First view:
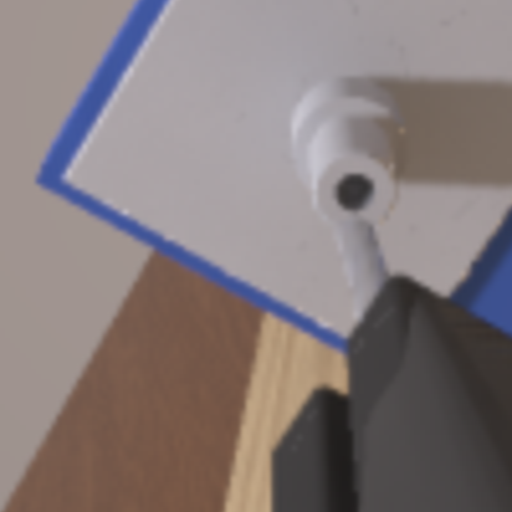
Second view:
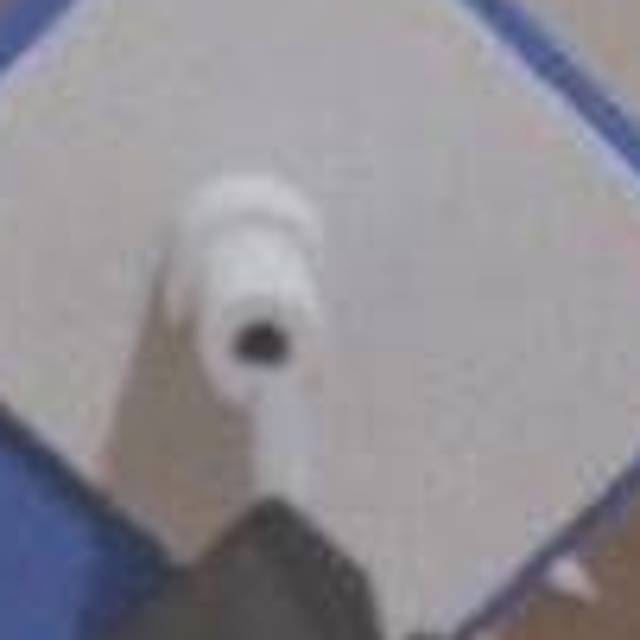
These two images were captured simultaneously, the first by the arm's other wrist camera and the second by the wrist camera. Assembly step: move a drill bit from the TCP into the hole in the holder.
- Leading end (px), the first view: (354, 233)
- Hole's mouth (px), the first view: (355, 192)
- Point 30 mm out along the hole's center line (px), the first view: (369, 306)
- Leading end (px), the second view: (273, 400)
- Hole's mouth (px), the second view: (261, 349)
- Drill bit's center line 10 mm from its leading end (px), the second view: (278, 467)
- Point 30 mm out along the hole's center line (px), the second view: (293, 517)
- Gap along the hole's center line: 1.18 cm
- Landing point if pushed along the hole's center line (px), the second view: (262, 342)
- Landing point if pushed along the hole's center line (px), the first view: (350, 193)
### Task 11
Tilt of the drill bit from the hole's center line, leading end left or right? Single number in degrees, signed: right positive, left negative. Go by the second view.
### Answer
3
